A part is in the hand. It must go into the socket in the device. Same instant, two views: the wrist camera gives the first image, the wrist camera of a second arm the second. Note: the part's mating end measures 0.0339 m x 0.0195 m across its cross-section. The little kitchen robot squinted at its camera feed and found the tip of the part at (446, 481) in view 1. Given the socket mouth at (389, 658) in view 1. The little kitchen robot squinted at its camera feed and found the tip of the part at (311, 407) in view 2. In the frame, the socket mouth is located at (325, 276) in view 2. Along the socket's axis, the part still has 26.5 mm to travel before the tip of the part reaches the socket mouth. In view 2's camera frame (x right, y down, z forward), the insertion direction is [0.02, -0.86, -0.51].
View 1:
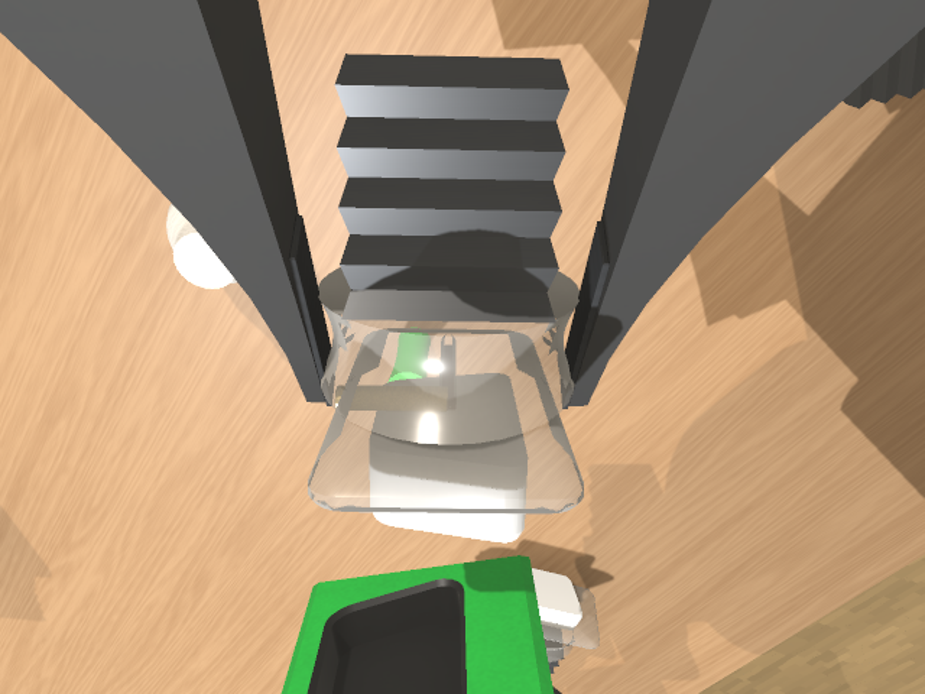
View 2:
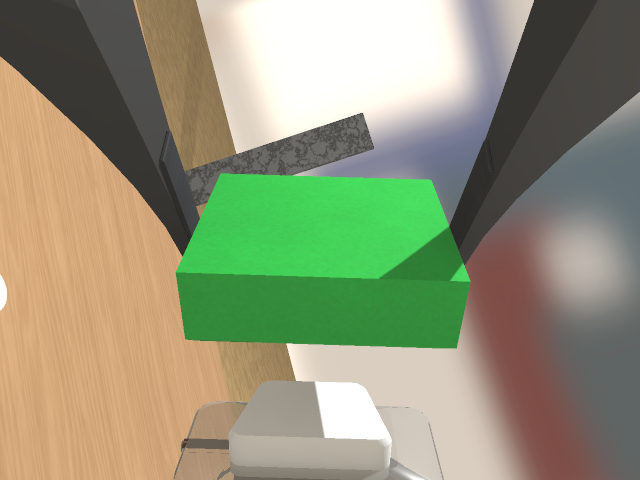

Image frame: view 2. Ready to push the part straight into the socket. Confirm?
Not yet. Swing the part's back end 9 degrees away from the camera, pivoting on its tip. Shift the part 2.3 mm right and 12.6 mm away from the camera. Then slide it straight in.
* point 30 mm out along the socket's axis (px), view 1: (352, 478)
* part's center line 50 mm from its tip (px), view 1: (451, 111)
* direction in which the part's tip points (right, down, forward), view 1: [-0.02, 0.96, 0.29]
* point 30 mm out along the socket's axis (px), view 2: (322, 377)
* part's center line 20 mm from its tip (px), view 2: (309, 476)
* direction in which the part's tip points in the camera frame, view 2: [0.02, -0.93, -0.37]
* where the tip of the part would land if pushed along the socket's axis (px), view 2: (313, 312)
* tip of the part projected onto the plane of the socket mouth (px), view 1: (472, 637)

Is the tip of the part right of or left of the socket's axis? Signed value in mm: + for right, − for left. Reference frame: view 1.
+12.8

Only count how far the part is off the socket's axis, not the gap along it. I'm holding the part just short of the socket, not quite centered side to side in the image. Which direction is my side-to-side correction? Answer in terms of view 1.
Leftward.
